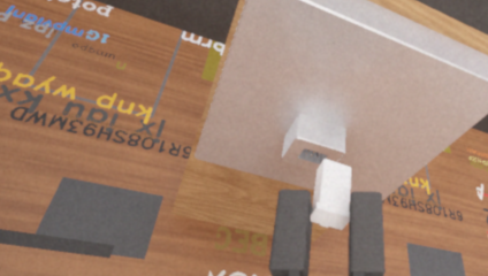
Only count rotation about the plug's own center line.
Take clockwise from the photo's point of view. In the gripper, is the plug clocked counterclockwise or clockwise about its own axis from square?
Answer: clockwise
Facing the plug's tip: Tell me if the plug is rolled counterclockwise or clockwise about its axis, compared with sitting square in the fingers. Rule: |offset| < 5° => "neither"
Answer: counterclockwise
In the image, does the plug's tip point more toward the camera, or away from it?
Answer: away
